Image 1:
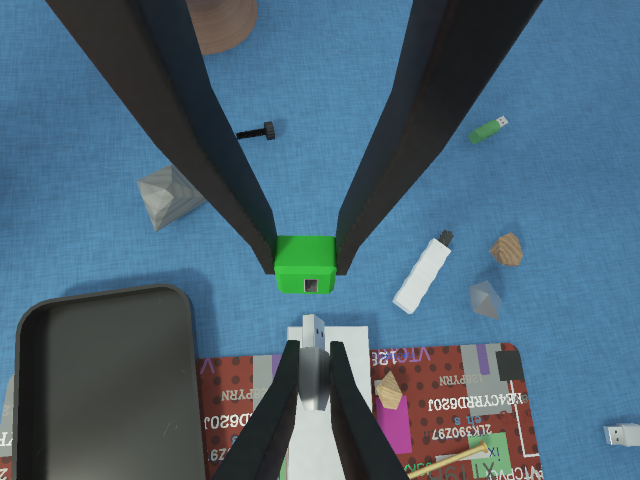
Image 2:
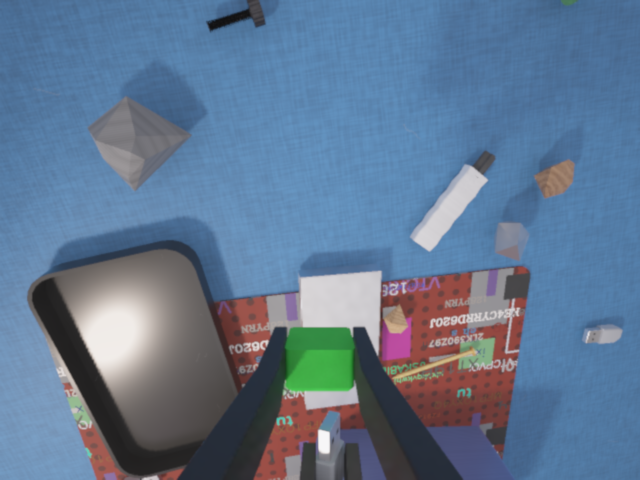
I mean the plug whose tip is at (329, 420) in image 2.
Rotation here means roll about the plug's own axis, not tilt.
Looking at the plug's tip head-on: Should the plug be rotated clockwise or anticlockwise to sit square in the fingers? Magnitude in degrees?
21° anticlockwise
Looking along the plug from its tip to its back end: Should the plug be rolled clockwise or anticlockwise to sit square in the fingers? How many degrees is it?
21° anticlockwise
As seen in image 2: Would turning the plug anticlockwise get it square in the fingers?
Yes
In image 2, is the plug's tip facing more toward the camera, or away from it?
Toward
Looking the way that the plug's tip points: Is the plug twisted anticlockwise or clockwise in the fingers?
Anticlockwise
